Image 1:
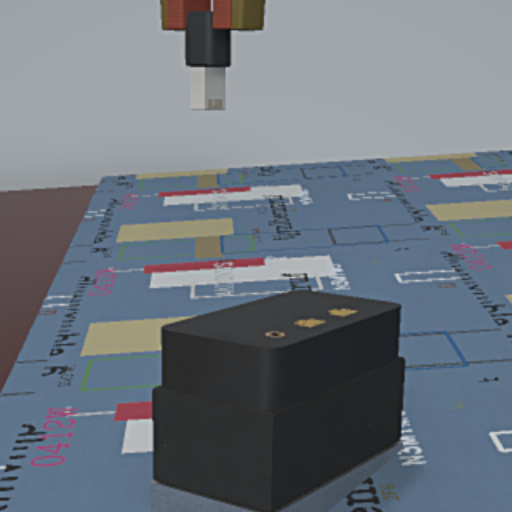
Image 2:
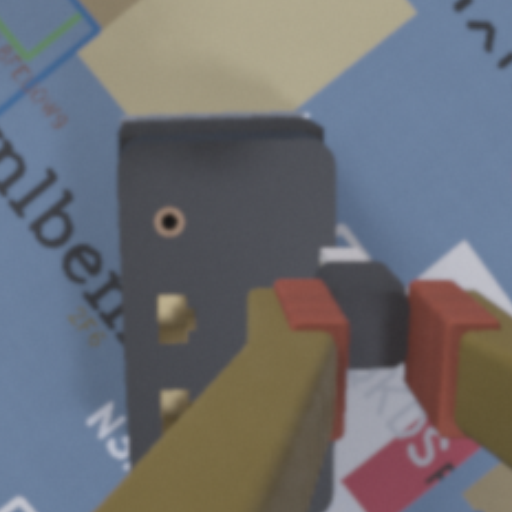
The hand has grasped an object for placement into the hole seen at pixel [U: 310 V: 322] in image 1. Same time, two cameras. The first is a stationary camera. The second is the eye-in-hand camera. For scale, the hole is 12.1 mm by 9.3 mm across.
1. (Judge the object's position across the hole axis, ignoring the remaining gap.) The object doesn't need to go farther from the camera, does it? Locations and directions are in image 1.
Yes, it does.
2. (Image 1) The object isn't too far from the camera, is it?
No, it isn't.
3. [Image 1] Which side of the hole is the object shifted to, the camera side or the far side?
The camera side, 5.6 mm.
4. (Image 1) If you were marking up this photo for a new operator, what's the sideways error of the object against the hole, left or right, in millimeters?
Left, 39.6 mm
